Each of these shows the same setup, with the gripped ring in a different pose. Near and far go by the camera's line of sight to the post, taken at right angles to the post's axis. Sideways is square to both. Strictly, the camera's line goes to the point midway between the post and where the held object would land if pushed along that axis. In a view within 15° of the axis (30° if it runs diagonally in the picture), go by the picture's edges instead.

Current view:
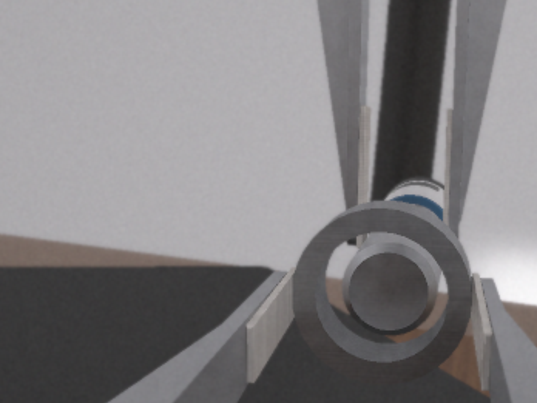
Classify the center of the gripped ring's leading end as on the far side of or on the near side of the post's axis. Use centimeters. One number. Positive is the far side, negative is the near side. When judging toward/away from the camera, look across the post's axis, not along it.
-0.2

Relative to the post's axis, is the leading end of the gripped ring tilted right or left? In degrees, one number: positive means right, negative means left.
0

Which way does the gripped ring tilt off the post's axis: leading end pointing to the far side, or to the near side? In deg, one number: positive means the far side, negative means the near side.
0

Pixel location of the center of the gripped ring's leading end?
[387, 283]

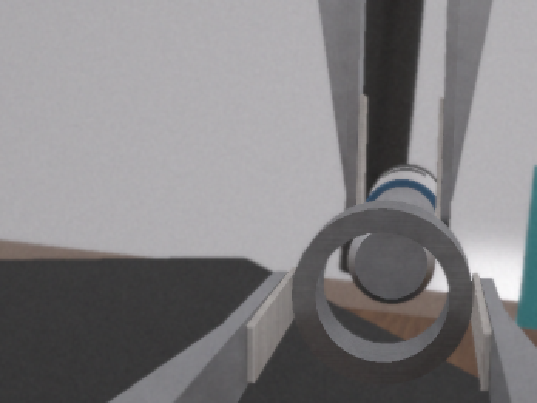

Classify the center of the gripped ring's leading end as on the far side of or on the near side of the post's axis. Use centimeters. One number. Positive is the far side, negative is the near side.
0.0

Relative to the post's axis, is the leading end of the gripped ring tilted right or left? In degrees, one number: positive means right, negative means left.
0

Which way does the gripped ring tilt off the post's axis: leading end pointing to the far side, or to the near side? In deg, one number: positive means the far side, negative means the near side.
0

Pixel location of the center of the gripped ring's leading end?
[386, 283]

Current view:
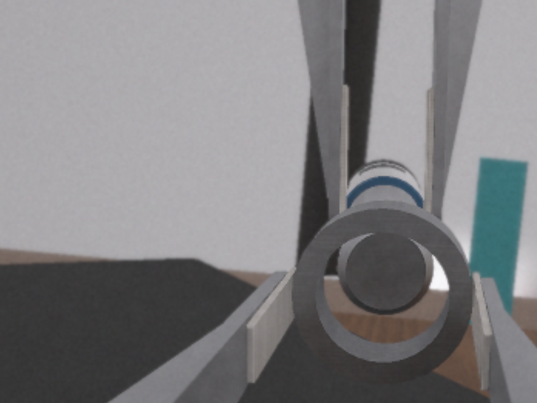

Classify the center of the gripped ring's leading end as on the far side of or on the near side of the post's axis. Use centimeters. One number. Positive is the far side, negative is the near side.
0.2

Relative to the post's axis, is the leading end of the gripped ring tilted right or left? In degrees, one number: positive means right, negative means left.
5

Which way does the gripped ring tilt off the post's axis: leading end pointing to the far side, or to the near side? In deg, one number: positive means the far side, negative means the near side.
1

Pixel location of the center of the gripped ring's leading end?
[386, 283]

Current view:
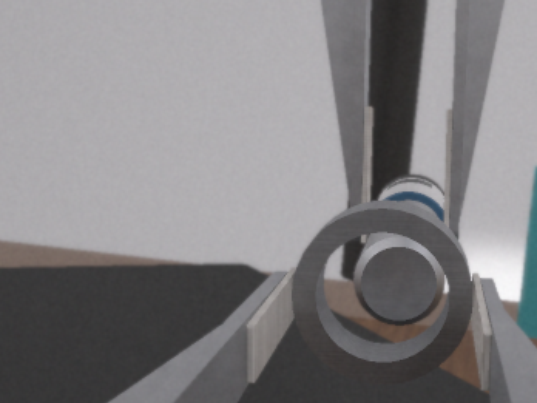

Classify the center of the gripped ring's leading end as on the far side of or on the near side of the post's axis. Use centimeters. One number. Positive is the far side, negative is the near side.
-0.2

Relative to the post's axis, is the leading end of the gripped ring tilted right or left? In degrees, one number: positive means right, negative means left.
0

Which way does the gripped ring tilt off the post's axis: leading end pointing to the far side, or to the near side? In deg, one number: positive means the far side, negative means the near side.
0

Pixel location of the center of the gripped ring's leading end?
[386, 283]
